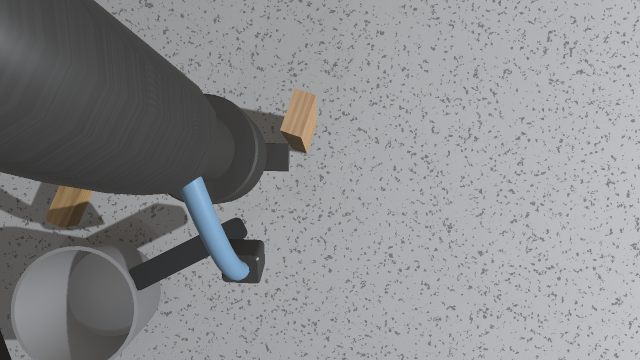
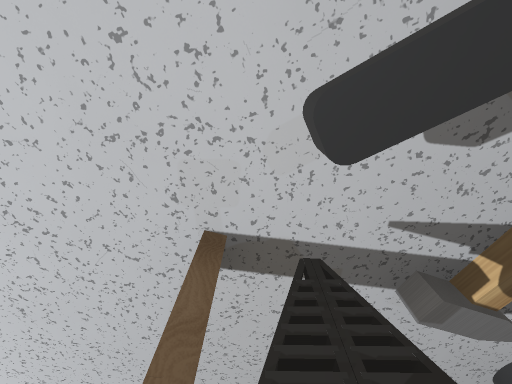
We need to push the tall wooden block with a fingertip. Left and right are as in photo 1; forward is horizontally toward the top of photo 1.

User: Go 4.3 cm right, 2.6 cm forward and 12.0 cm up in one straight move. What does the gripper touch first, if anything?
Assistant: Nothing
